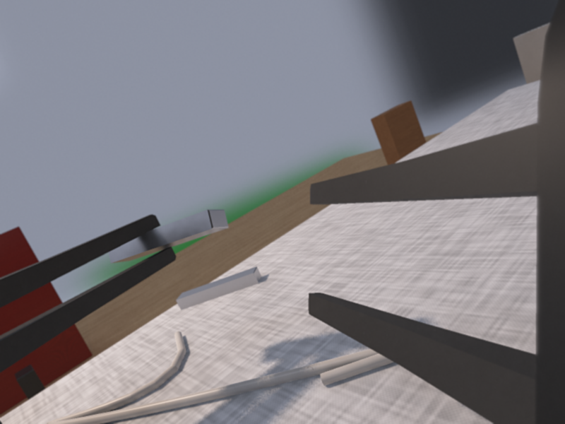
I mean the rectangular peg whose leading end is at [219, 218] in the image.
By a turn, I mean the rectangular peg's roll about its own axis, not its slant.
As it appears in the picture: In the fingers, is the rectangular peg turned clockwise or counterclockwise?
Clockwise
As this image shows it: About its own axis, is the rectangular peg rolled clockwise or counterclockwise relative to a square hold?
Clockwise
